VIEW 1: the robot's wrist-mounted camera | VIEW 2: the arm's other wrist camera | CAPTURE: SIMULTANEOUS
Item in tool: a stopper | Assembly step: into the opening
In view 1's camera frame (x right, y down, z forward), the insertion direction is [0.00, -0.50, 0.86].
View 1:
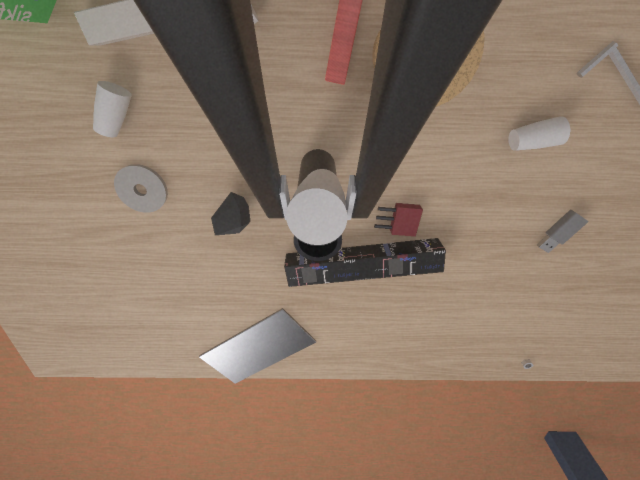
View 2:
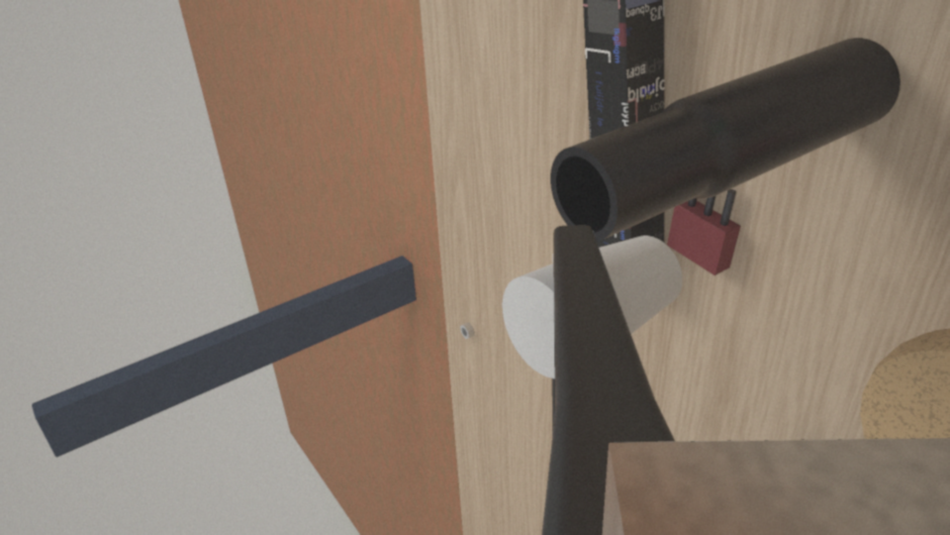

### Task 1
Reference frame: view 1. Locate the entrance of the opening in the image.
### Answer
[317, 240]
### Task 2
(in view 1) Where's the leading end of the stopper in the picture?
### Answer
[322, 186]
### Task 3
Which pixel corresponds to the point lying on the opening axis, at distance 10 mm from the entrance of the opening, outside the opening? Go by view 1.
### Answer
[317, 252]
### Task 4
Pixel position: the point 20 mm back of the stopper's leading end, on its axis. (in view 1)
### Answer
[318, 204]
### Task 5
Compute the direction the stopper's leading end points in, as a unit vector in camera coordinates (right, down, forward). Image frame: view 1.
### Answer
[0.07, -0.45, 0.89]
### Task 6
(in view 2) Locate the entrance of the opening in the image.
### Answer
[582, 194]
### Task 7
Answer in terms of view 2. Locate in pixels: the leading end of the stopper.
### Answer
[652, 270]
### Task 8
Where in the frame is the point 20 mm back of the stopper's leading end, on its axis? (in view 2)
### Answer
[582, 305]
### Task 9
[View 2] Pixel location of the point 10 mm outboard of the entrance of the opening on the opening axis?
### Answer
[549, 208]
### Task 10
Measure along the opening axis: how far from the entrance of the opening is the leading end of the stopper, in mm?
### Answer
8.8 mm
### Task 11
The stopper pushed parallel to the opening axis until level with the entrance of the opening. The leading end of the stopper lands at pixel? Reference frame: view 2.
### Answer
[682, 255]
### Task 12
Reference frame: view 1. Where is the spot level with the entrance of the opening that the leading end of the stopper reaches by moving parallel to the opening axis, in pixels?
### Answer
[321, 179]
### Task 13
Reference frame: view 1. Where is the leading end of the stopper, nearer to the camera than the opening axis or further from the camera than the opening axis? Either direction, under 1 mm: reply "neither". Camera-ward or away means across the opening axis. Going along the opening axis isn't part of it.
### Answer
nearer
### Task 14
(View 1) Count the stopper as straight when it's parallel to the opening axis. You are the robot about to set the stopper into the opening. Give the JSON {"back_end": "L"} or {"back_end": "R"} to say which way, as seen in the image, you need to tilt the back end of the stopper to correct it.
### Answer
{"back_end": "R"}
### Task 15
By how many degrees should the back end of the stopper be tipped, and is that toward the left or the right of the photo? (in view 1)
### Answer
4°, toward the right.
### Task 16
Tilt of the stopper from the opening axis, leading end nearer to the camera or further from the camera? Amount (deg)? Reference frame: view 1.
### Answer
4° further
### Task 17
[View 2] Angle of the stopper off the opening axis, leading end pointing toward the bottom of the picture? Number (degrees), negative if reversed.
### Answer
+1
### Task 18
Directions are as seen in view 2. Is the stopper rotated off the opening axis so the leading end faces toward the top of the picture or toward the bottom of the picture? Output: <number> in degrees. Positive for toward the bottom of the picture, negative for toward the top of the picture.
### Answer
+1
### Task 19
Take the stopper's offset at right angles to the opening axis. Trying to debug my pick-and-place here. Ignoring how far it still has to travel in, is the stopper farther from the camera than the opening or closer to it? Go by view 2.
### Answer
Closer
